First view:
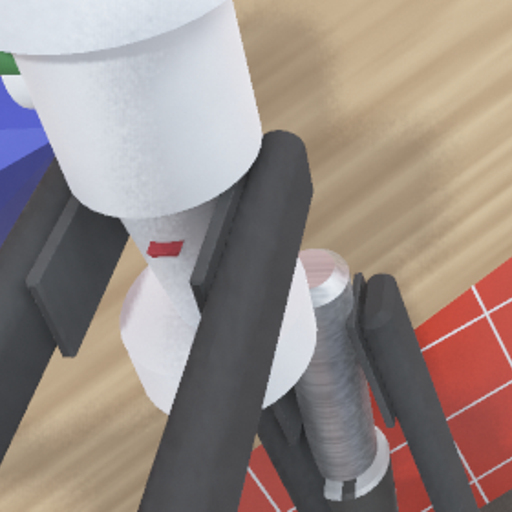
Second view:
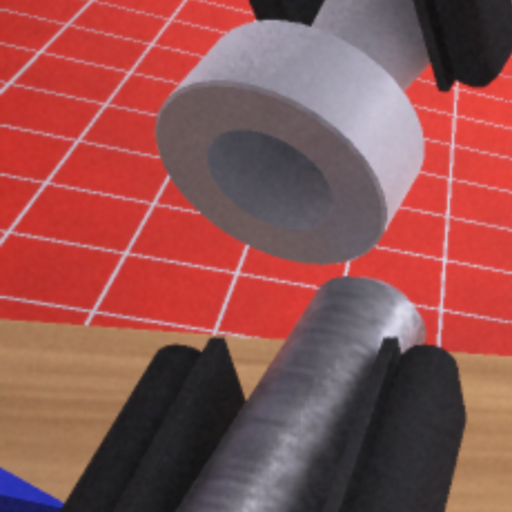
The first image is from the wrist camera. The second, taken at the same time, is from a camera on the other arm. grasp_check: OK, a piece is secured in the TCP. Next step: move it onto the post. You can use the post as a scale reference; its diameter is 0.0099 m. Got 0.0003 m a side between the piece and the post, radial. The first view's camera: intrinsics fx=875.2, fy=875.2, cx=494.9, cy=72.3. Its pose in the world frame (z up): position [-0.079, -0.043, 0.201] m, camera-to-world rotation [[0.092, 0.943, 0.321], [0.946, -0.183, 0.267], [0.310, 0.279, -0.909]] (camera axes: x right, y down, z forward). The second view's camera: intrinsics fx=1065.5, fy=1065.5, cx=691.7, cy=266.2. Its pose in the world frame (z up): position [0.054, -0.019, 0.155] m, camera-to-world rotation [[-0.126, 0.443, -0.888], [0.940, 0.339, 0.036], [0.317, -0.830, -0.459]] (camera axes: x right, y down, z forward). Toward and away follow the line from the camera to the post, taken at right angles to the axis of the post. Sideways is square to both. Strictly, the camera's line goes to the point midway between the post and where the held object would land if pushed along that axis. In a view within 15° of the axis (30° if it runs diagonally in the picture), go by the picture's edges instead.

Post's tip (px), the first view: [307, 268]
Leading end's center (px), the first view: [230, 345]
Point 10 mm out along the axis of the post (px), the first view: [296, 211]
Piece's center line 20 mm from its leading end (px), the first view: [191, 225]
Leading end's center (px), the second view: [270, 181]
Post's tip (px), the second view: [378, 304]
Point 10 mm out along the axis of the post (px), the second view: [421, 229]
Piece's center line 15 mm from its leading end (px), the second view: [347, 74]
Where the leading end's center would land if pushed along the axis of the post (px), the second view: [264, 189]
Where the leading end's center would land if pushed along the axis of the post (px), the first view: [232, 351]
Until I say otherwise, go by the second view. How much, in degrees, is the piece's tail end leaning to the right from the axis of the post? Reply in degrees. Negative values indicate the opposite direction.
-1
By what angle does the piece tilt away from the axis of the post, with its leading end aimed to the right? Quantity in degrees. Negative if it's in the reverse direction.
+1
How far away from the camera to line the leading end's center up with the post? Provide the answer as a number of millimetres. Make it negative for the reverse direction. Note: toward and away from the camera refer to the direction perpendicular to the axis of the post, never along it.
+5
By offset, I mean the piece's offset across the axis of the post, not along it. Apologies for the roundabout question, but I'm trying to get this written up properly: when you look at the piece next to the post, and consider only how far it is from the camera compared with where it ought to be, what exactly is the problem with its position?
It's too close to the camera
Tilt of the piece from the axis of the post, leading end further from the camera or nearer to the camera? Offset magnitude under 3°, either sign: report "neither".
neither
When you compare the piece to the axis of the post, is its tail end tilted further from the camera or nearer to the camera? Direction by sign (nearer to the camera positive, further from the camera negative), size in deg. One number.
+2
